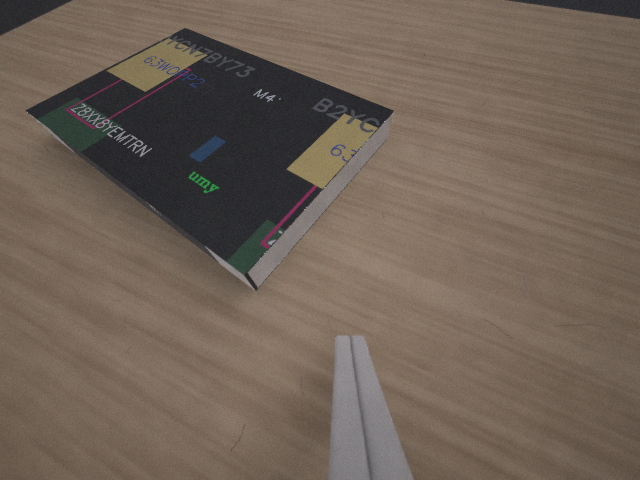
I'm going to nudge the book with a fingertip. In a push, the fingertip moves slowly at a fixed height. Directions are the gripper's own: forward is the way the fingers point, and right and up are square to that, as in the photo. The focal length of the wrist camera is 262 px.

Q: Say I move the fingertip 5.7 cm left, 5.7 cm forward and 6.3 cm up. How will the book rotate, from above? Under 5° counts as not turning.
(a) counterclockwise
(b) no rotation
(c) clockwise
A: b
